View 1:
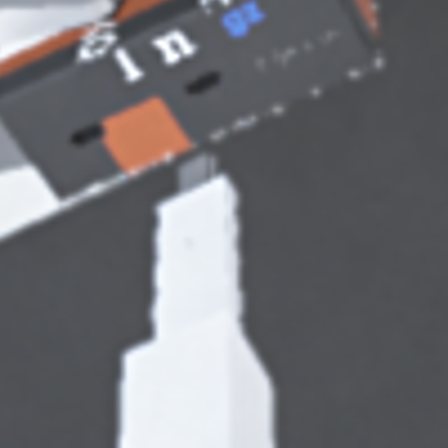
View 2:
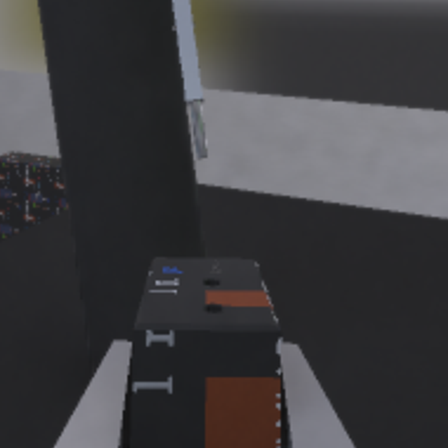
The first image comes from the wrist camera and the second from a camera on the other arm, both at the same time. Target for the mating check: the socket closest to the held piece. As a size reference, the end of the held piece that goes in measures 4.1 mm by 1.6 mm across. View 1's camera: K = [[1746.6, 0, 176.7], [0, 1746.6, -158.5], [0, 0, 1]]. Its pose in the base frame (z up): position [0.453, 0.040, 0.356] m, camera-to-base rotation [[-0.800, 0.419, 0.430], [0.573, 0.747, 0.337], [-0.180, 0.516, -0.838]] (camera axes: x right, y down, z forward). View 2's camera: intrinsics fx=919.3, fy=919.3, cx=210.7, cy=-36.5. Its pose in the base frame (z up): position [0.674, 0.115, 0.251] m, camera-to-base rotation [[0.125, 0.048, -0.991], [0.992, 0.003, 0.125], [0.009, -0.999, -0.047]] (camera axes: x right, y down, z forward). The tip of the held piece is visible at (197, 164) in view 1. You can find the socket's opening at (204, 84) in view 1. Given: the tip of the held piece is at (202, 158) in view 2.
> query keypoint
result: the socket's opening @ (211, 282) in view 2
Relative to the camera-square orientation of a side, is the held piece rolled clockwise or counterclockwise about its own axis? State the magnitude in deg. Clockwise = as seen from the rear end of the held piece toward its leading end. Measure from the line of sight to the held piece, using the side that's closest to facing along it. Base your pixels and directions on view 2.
Can't tell exactly from this view: probably between 8.0 deg clockwise and 30.0 deg counterclockwise. I'd look again from closer, or from another side.
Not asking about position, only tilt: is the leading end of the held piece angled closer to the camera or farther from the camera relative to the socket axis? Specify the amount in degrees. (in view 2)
5.0 deg closer
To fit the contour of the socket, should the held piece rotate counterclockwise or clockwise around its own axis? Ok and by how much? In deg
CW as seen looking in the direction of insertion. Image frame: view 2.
Unclear from this view: probably between 25.0 deg clockwise and 5.0 deg counterclockwise. A closer look or another angle would help.
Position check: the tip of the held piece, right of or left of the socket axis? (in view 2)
left
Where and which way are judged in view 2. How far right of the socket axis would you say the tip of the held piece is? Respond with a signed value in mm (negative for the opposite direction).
-1.6
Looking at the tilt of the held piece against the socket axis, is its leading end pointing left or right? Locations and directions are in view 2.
right
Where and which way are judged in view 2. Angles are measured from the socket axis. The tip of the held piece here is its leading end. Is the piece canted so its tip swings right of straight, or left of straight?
Right
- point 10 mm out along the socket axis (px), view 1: (204, 136)
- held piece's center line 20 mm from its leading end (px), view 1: (197, 261)
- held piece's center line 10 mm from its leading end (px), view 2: (193, 88)
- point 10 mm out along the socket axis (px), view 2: (213, 208)
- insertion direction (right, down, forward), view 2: [-0.02, 0.99, -0.14]
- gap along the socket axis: 16.9 mm
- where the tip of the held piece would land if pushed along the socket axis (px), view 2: (200, 282)
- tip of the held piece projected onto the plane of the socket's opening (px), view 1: (197, 74)
